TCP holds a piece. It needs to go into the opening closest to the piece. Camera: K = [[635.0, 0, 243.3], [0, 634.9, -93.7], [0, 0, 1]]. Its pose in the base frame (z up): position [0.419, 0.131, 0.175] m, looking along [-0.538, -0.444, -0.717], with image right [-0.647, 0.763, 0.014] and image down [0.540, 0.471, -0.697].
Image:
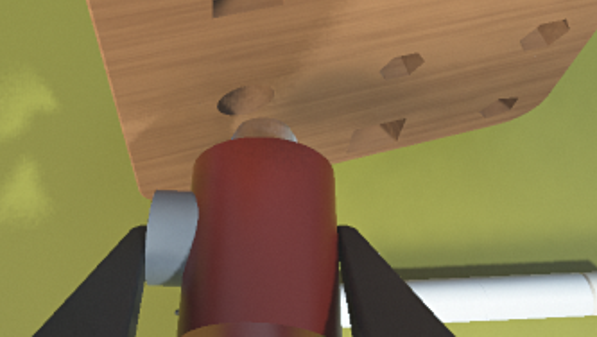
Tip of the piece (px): (264,133)
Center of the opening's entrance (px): (246,100)
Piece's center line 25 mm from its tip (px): (260,285)
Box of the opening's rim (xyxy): [217, 84, 274, 115]
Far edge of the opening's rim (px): (249,113)
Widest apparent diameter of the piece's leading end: 54 px
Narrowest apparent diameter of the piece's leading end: 30 px
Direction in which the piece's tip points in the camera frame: [0.05, -0.63, 0.78]
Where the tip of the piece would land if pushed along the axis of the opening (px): (248,74)
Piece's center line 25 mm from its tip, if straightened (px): (306,287)
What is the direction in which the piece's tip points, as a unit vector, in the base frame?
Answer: [-0.79, -0.60, -0.12]
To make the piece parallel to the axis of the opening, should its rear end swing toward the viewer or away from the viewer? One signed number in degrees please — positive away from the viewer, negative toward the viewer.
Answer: 10
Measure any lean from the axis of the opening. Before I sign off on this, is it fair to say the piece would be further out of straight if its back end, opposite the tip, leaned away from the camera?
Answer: No
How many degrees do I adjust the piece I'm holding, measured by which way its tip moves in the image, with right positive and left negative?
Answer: -15°
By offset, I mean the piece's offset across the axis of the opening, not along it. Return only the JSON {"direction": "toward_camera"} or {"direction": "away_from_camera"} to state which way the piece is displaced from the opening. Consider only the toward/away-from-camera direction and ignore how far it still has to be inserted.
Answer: {"direction": "toward_camera"}
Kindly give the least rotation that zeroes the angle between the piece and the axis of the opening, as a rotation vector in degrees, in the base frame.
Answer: [-6, 4, 16]
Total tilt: 18°
